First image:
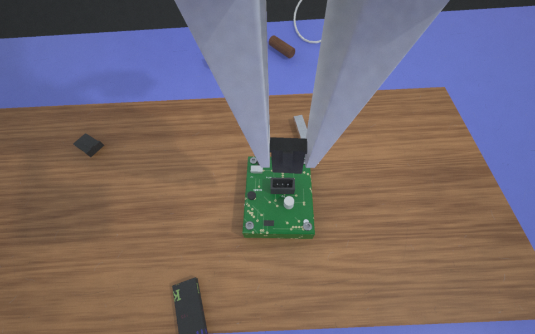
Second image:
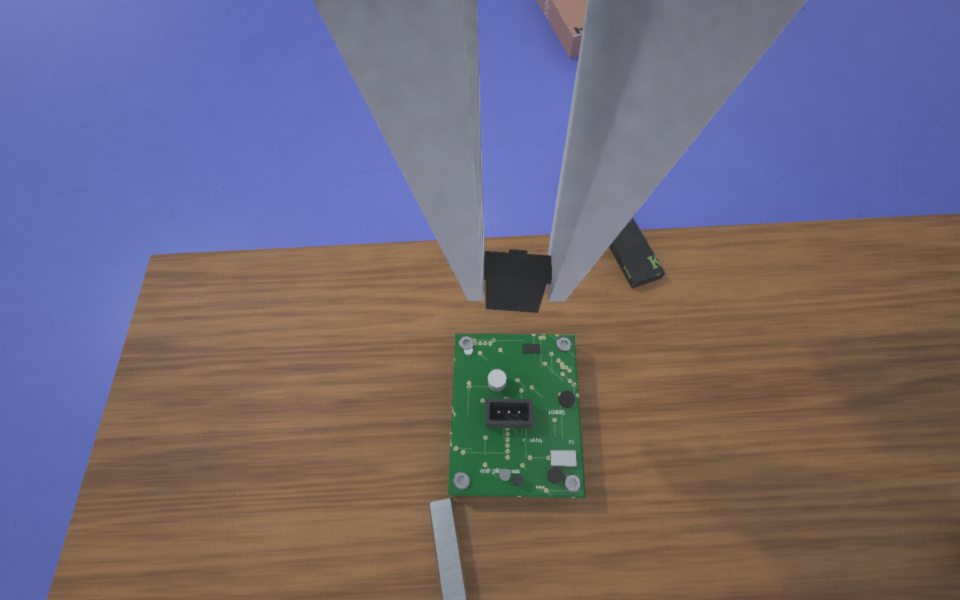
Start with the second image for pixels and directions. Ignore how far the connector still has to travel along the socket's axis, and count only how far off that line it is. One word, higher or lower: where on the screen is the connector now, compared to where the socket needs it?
higher
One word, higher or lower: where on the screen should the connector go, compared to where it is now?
lower
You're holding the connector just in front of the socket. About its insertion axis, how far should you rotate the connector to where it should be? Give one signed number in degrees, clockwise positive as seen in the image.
-3°
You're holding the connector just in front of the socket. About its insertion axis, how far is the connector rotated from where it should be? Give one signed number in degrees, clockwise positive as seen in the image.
+3°
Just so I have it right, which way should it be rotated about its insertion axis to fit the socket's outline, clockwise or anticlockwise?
Anticlockwise
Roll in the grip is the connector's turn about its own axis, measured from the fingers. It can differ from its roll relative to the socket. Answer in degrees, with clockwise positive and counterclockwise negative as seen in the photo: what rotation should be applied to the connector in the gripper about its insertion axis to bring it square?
-3°
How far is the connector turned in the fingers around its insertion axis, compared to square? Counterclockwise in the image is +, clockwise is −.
-3°
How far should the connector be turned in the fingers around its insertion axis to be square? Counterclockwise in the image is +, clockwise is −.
3°
